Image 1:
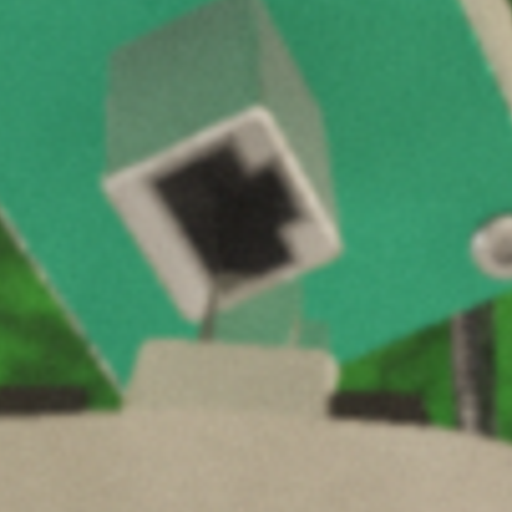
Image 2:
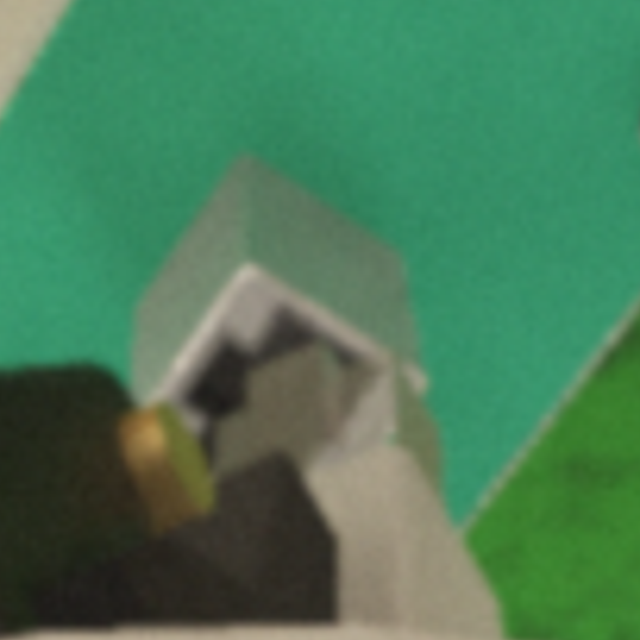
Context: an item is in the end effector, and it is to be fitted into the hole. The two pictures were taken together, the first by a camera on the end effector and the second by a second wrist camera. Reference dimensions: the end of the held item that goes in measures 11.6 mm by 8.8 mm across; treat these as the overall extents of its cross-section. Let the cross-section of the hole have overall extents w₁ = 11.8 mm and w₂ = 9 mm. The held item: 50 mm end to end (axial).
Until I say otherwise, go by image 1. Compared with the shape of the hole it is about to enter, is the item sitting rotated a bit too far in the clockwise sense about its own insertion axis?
Yes
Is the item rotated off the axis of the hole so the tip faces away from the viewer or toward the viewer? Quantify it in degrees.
7.4° away
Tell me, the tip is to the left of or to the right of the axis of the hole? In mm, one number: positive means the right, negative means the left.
+2
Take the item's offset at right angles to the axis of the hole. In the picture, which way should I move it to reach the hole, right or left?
left
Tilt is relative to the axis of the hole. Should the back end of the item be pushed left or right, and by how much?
Right, 7.6°
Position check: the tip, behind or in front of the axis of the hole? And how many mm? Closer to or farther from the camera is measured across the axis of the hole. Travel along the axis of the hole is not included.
5 mm behind
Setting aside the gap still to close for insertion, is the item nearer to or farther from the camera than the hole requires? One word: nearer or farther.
farther
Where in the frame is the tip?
(256, 344)
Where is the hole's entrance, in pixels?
(224, 221)
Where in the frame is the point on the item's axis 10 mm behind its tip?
(243, 406)
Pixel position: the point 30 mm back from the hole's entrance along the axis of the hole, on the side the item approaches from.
(238, 445)
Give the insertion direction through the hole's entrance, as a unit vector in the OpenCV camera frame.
[-0.04, -0.64, 0.77]
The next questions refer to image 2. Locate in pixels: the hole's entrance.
(275, 415)
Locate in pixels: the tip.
(328, 424)
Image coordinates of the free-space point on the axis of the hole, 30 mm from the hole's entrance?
(288, 635)
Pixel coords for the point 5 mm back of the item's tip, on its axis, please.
(328, 472)
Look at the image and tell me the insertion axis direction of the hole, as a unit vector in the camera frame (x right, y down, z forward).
[-0.05, -0.54, 0.84]
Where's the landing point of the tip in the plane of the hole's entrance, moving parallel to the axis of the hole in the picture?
(321, 356)
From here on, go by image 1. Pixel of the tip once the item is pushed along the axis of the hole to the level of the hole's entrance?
(250, 270)
